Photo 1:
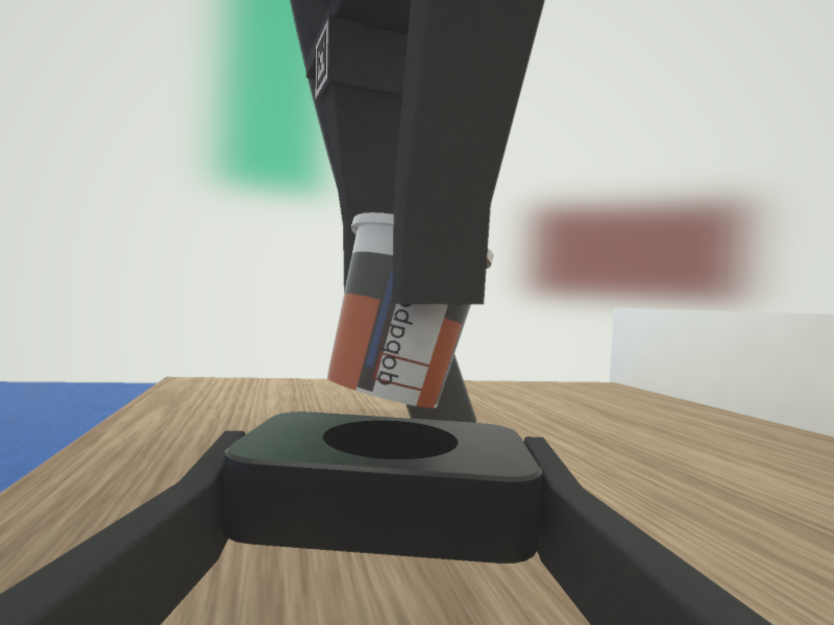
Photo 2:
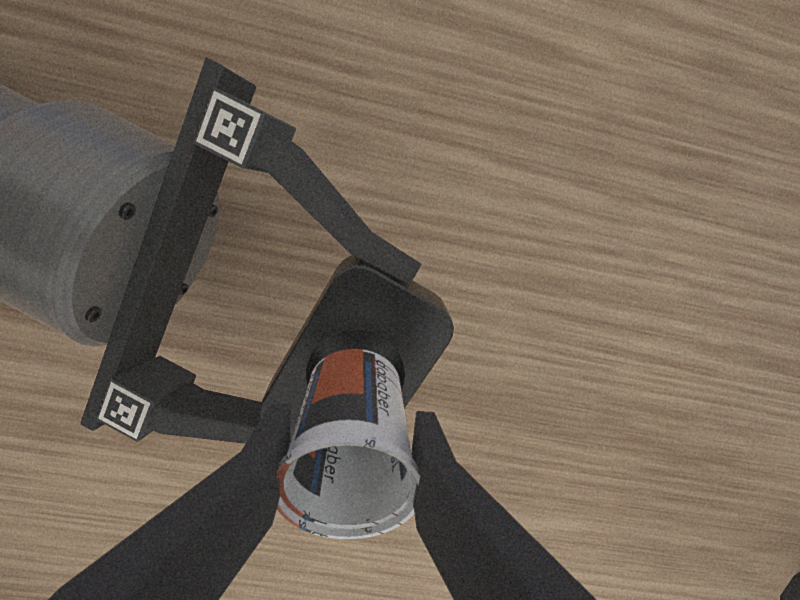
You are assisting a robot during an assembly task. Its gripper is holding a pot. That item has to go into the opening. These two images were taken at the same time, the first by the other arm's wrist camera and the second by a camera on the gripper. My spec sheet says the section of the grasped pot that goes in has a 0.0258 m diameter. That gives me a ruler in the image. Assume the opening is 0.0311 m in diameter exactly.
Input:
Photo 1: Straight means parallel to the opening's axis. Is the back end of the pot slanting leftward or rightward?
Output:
It slants rightward.
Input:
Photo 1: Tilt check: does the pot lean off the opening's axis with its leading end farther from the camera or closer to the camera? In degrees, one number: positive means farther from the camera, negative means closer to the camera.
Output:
-5
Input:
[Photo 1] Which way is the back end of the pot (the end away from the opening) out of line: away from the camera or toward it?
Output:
Away from the camera
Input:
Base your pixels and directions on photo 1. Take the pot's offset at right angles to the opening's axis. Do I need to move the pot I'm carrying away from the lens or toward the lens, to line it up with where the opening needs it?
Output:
I need to move it away from the lens.
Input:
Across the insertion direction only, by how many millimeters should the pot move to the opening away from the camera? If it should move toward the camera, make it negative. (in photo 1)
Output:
+0.9 mm
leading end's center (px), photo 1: (382, 391)
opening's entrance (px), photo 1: (390, 437)
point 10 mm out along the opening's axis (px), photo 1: (393, 394)
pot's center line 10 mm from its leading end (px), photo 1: (393, 349)
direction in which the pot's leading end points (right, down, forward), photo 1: [-0.26, 0.96, -0.08]
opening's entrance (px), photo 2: (355, 375)
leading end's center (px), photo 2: (355, 384)
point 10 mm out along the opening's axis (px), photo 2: (354, 391)
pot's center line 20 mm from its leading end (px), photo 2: (351, 437)
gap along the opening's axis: 10.6 mm
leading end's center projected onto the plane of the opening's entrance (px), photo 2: (356, 368)
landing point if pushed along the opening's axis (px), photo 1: (379, 437)
